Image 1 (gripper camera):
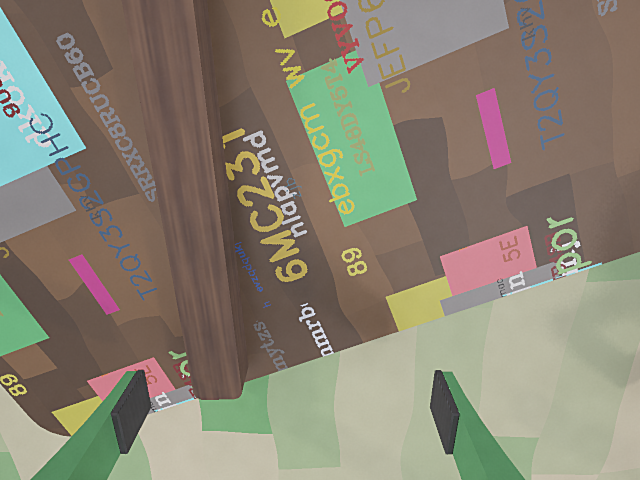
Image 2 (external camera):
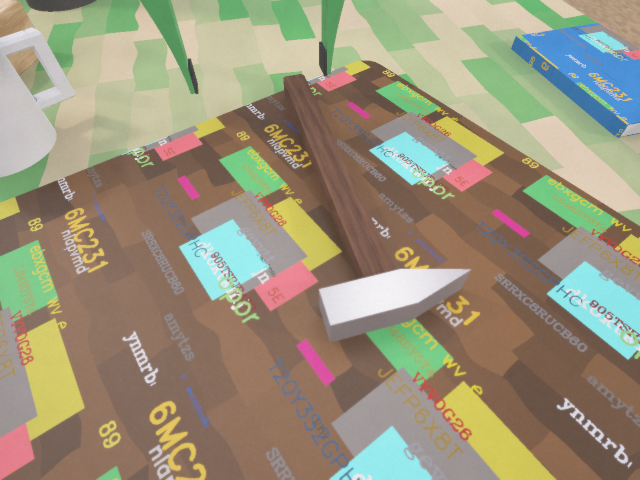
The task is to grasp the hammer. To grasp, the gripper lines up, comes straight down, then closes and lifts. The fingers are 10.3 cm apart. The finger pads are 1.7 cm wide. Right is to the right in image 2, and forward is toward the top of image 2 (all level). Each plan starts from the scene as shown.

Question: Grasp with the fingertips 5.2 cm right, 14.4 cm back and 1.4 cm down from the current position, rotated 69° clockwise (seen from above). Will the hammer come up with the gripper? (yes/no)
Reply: no

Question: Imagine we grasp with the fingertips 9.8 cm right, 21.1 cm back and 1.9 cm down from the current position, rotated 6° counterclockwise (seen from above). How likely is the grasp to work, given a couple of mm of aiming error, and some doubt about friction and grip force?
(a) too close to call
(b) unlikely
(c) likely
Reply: b

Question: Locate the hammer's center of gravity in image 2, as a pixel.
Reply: (372, 274)

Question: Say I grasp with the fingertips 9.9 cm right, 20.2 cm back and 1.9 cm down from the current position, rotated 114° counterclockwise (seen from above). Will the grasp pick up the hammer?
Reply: No.

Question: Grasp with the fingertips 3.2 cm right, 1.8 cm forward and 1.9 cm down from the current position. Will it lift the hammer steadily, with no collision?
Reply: No

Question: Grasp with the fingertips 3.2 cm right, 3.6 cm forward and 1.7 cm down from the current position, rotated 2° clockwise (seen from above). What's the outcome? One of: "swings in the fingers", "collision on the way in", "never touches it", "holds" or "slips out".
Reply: never touches it

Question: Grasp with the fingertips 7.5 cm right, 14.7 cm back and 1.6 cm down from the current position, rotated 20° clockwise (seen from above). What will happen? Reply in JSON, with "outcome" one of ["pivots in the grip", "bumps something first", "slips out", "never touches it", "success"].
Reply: {"outcome": "success"}

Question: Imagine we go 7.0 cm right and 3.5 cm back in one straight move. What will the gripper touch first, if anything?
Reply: Nothing

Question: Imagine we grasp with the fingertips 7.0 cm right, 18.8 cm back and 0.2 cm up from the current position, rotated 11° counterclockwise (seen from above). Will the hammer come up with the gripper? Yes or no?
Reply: No
